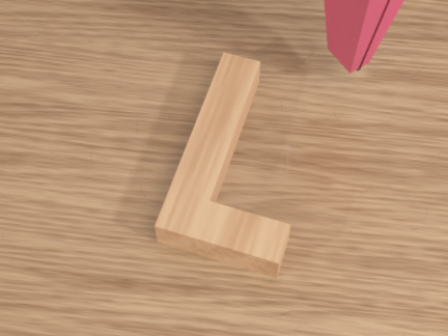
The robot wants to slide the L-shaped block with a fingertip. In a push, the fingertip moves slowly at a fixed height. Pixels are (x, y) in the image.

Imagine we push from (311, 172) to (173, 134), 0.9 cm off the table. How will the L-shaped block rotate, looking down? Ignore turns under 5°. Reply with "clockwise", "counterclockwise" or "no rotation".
counterclockwise

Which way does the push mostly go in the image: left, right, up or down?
left
